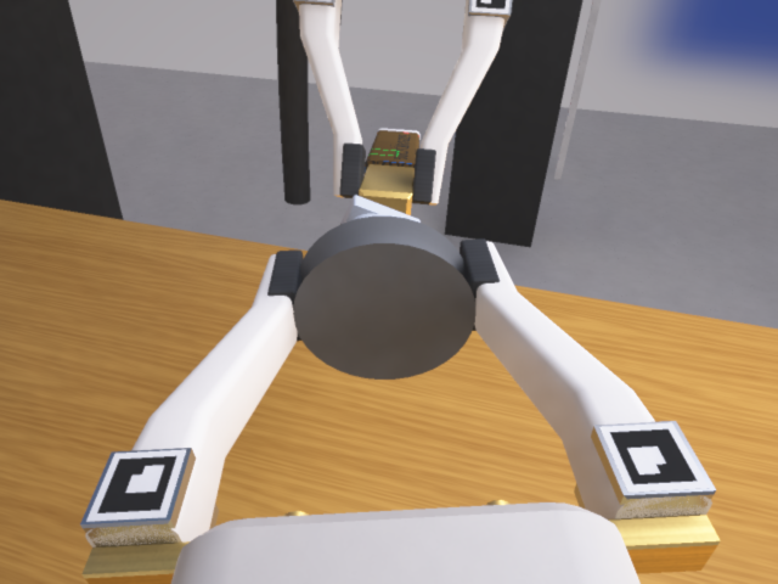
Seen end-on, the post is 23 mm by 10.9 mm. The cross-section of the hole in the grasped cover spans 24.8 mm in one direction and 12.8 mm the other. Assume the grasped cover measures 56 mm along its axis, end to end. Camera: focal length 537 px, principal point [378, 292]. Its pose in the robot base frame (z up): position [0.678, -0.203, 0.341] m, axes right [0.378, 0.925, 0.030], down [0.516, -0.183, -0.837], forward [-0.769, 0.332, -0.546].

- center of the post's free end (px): [384, 205]
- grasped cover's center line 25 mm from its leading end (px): [381, 260]
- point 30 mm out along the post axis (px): [379, 229]
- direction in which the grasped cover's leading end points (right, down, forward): [-0.03, -0.61, 0.79]
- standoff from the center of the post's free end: 24.8 mm
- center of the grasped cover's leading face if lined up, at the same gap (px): [380, 225]
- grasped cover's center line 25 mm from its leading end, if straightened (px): [374, 248]
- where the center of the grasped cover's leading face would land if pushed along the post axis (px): [384, 204]

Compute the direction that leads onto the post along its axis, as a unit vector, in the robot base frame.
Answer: [-0.89, 0.45, -0.10]

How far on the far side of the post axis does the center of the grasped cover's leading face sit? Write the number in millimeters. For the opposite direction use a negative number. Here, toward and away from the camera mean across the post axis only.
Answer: -0.4

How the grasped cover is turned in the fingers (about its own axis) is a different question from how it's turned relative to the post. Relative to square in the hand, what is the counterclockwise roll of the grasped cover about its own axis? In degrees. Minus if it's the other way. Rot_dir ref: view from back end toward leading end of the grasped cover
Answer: -27

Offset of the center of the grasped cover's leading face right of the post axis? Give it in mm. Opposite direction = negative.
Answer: -0.3

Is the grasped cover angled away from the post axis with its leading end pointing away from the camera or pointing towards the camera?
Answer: towards

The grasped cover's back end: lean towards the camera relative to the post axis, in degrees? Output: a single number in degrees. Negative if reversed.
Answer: -9

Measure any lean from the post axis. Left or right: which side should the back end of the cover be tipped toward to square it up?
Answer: Left

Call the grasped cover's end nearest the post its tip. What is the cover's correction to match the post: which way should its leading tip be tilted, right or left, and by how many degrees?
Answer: Right, 8 degrees

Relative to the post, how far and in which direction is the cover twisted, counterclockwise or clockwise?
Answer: It's twisted 21° clockwise.

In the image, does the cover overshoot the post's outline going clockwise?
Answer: Yes.

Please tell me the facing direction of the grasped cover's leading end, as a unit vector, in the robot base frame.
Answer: [-0.93, 0.35, 0.08]

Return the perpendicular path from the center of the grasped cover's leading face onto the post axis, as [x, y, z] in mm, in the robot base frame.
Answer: [0.1, 0.2, -0.4]

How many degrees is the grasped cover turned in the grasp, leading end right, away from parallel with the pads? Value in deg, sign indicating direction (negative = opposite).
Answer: 0
